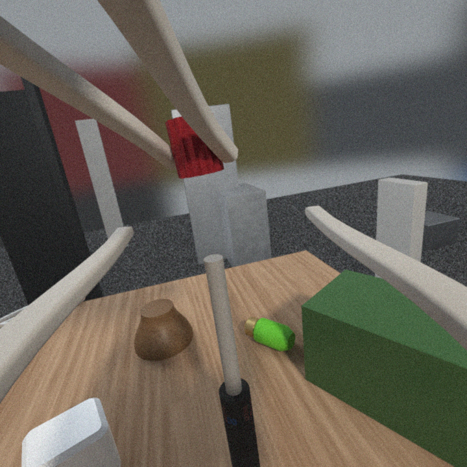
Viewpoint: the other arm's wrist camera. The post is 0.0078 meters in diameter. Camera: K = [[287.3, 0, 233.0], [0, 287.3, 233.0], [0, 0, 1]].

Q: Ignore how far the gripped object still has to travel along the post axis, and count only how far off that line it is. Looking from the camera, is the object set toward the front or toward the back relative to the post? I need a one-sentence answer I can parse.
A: It is set toward the back.

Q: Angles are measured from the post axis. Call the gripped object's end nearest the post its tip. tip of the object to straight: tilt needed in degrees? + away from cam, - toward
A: +2°

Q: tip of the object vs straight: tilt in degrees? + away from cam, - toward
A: -2°

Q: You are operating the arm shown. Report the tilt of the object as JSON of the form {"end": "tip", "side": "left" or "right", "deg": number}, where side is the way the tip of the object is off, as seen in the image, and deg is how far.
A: {"end": "tip", "side": "right", "deg": 4}

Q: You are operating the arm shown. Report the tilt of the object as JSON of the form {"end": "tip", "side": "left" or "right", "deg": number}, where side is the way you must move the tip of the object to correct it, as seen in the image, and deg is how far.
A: {"end": "tip", "side": "left", "deg": 4}

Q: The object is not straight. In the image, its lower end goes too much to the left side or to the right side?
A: right
